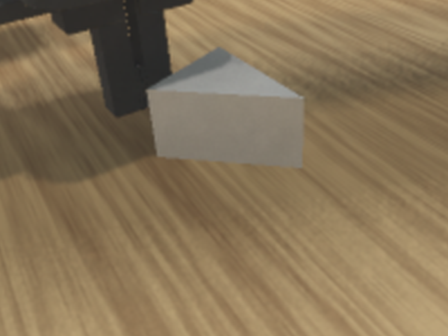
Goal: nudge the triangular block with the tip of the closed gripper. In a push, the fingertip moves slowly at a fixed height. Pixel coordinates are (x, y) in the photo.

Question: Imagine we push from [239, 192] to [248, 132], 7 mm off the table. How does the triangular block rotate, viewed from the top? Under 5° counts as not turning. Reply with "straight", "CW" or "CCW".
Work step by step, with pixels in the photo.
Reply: In the photo, it goes mostly up.
The center of mass is at [224, 110]. Projected to the push's height, it's at [225, 126].
The push's line passes right of the center of mass.
Pushing up, right of the center of mass, turns it counterclockwise.
Answer: CCW
